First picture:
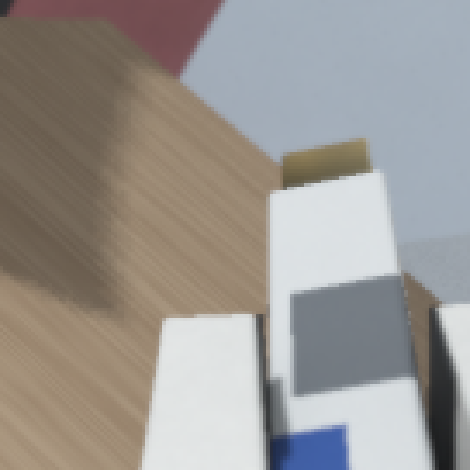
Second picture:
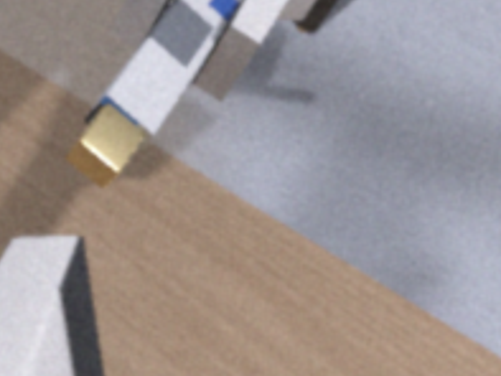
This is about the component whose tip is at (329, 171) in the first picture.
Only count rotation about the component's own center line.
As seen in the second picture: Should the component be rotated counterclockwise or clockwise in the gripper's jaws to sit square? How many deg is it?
10° counterclockwise
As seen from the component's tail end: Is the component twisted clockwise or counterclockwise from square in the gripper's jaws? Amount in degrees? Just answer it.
10° counterclockwise
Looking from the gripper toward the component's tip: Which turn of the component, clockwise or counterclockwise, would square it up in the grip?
clockwise
